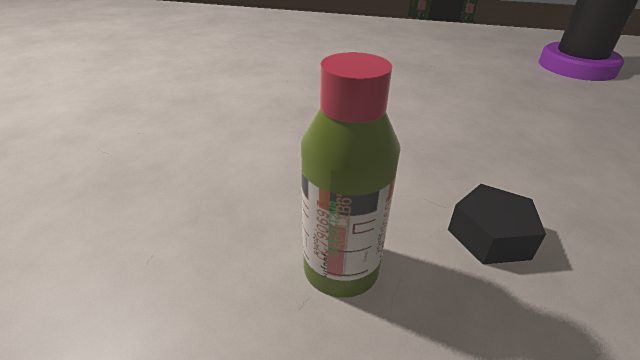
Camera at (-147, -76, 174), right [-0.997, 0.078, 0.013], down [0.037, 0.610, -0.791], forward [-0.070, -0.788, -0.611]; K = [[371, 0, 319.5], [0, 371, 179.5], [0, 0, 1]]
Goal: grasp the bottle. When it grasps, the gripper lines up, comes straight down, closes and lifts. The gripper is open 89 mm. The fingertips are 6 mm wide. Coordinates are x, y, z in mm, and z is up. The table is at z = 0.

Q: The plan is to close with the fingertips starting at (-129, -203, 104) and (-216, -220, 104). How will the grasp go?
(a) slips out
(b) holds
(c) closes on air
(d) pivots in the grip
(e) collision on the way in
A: b

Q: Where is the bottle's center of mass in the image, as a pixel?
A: (346, 197)
